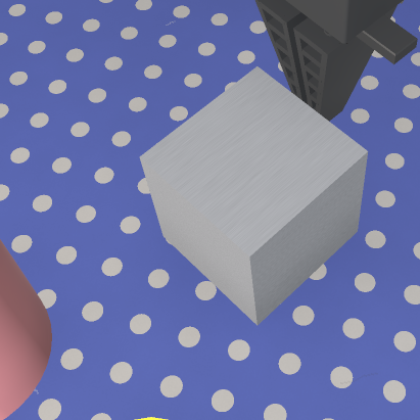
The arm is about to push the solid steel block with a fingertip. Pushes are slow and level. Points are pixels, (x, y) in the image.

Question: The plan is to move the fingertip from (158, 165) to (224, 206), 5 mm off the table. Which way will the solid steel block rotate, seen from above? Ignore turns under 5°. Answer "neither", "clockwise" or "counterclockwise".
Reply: neither

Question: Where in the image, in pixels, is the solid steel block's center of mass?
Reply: (257, 197)

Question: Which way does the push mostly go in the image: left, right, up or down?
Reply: right
